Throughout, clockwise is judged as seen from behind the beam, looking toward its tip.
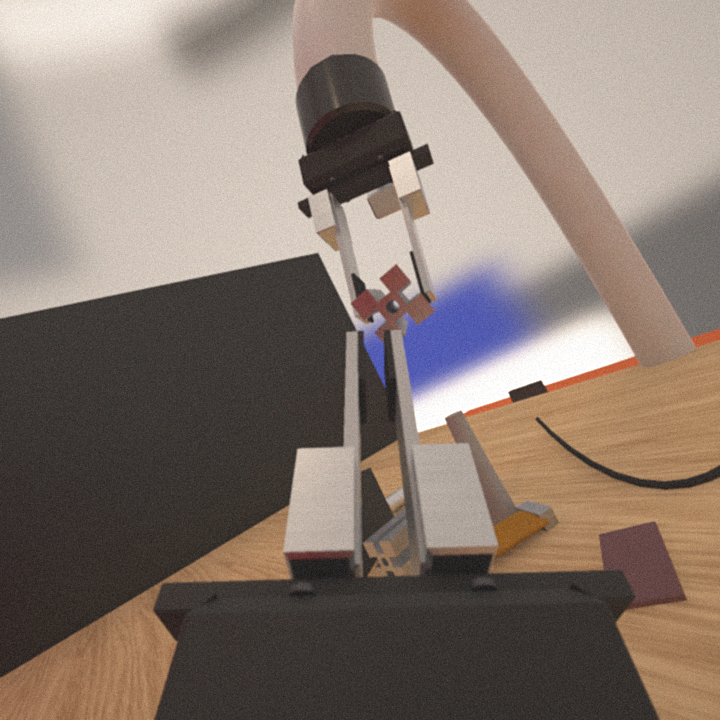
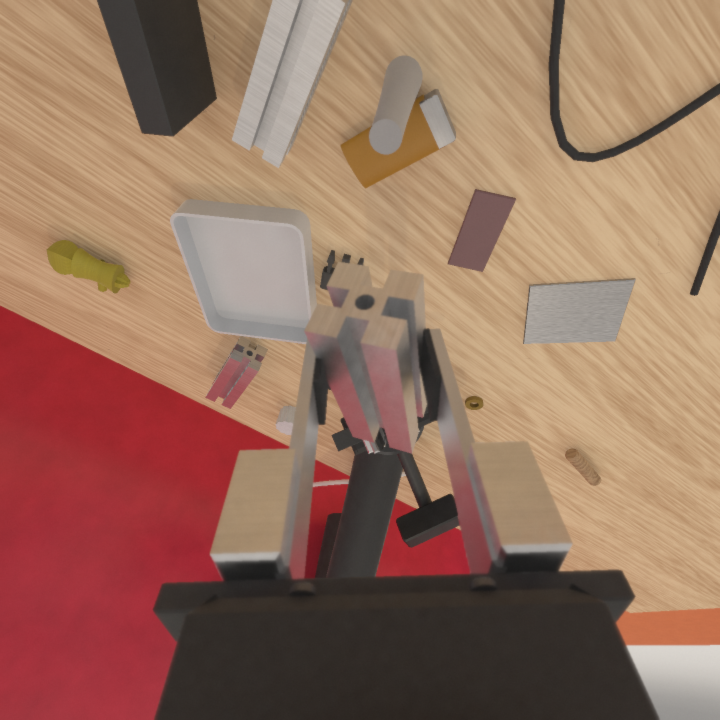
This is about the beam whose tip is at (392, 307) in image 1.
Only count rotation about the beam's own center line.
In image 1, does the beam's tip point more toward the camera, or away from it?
Toward
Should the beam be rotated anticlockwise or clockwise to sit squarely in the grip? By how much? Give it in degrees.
21.1 degrees anticlockwise
